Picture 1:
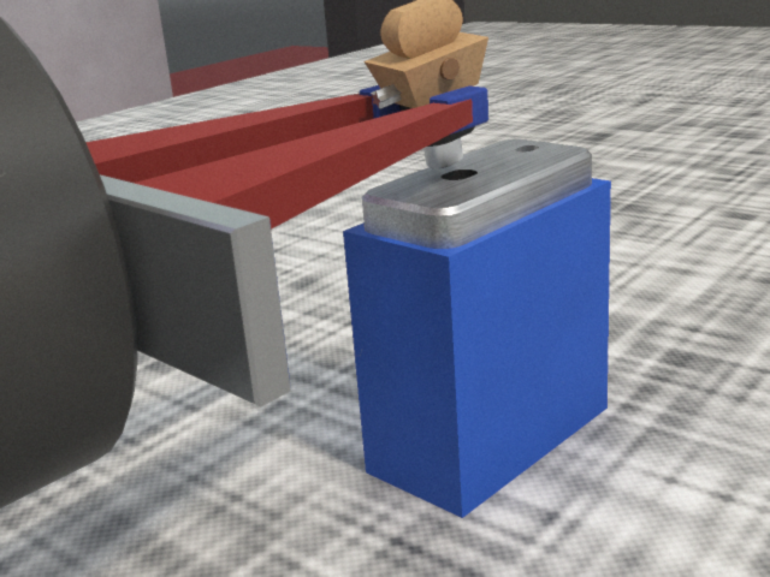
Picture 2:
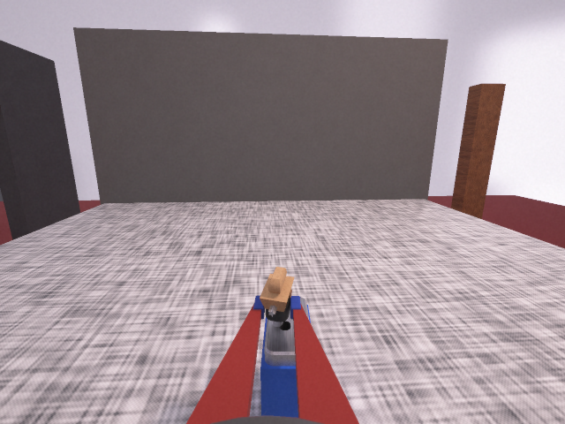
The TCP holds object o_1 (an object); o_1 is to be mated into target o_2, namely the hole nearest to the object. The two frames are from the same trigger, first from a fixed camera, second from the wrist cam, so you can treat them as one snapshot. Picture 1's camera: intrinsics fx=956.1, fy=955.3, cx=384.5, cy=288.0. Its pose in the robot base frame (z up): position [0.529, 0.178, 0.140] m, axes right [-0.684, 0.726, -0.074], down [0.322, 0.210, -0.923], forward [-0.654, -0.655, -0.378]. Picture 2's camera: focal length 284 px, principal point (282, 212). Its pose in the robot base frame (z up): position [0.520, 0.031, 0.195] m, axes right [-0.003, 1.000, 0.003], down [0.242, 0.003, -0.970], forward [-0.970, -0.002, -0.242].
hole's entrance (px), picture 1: (459, 174)
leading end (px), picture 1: (445, 161)
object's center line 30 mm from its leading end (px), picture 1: (424, 42)
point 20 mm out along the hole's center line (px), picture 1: (455, 92)
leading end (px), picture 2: (277, 321)
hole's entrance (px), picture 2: (285, 325)
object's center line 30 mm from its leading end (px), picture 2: (277, 284)
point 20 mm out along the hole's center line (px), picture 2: (285, 298)
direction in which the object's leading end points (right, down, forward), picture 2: [-0.01, 0.91, 0.41]
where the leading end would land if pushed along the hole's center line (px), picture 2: (277, 325)
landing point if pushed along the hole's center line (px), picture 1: (445, 171)

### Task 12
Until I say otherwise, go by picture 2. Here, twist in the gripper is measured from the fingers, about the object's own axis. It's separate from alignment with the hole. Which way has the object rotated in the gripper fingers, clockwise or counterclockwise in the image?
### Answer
Clockwise

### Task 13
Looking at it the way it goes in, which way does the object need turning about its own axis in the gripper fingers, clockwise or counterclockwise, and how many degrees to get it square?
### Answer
13° counterclockwise

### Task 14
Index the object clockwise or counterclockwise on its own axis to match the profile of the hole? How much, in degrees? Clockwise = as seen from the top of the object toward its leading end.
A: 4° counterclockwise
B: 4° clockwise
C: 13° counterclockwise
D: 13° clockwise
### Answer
C

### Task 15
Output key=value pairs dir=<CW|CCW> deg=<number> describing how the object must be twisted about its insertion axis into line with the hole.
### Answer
dir=CCW deg=13

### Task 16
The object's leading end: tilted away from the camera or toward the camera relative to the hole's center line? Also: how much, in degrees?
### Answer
away, 10°

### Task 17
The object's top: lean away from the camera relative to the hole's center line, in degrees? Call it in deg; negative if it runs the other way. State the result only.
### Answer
-10

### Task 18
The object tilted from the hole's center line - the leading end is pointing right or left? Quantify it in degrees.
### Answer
0°

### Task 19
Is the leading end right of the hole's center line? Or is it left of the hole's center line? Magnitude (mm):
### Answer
left, 4.8 mm

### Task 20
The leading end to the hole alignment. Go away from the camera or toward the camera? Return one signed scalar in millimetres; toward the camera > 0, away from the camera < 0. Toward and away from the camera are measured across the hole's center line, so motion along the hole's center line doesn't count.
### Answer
0.6
